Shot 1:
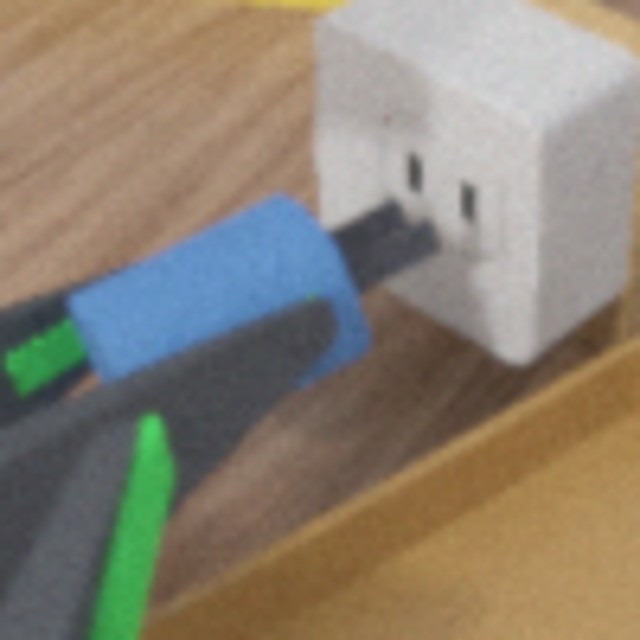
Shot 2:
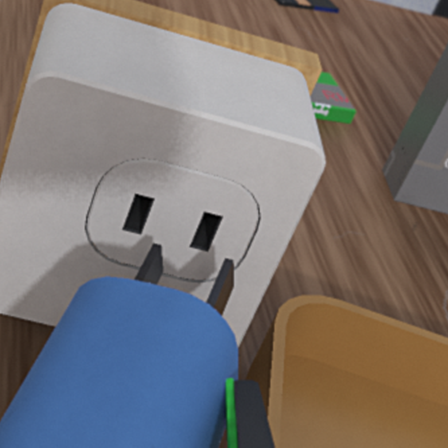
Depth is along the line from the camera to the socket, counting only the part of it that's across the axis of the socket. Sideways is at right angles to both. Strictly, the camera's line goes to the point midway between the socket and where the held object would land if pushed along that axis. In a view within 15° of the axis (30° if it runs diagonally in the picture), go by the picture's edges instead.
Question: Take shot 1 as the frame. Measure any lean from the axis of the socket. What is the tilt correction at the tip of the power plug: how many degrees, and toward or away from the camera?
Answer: 19° away from the camera

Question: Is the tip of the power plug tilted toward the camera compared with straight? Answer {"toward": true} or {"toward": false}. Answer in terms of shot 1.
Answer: {"toward": true}

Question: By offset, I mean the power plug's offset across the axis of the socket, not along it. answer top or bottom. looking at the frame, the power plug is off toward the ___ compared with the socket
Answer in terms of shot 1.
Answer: bottom

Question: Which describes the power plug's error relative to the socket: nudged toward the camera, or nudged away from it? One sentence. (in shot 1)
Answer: It's nudged toward the camera.

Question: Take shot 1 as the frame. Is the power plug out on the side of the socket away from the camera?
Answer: No

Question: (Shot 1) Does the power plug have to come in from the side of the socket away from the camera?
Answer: No
